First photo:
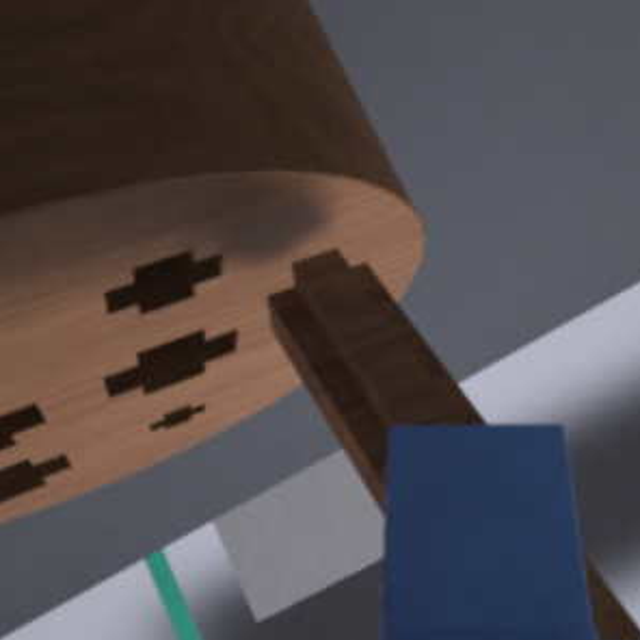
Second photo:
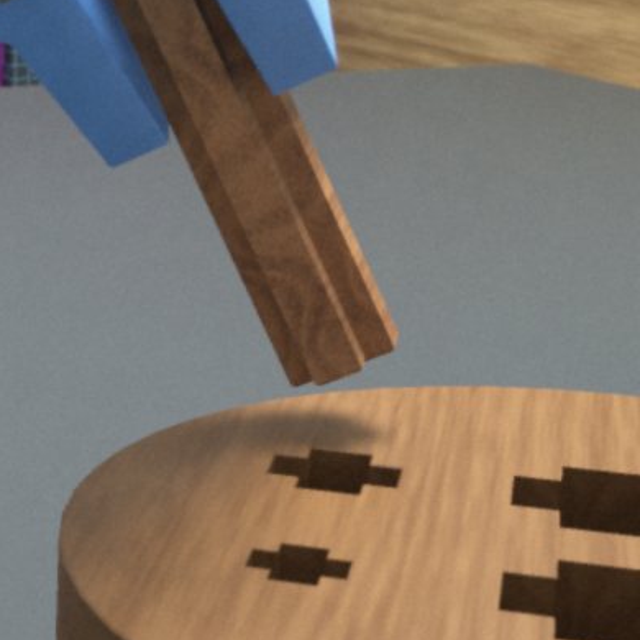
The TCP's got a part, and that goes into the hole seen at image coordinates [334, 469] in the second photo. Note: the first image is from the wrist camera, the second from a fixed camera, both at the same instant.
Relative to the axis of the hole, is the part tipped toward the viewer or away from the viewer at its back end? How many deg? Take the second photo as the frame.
away, 1°
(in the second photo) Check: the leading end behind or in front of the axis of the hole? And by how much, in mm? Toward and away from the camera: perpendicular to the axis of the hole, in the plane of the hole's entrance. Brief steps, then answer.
The second photo: leading end at (346, 363), hole at (334, 469)
The first photo: leading end at (317, 294), hole at (166, 284)
Let g be the gap along the axis, d the offset away from the second photo's camera, and s the offset to the right in the second photo
s ≈ 0.6 mm
In the second photo it looks 15.8 mm out along the axis: 0.94 g + 0.33 d = 15.8
In the first photo it looks 19.7 mm across the axis (right is positive): 1.0 d - 0.04 s = 19.7
Solving: g = 9.9 mm, d = 19.7 mm
Answer: behind, 19.7 mm
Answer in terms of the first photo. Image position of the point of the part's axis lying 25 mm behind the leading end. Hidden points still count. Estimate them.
(392, 405)
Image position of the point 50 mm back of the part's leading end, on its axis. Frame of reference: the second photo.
(205, 55)
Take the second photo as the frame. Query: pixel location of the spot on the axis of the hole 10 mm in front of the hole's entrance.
(339, 401)
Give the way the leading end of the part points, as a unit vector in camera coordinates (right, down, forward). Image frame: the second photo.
[0.44, 0.89, 0.13]
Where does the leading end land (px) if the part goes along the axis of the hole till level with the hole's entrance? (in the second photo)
(341, 426)
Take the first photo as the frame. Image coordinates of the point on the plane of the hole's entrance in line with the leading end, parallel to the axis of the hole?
(290, 238)
